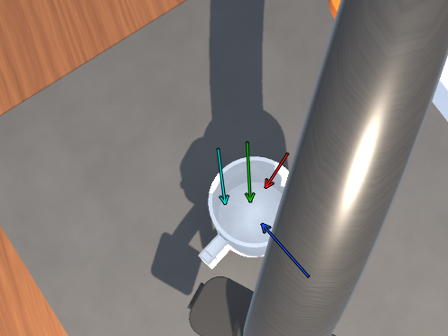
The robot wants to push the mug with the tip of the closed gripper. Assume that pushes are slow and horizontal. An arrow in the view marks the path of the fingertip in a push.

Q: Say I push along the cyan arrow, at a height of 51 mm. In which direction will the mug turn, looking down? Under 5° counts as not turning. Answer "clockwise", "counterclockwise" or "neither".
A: counterclockwise
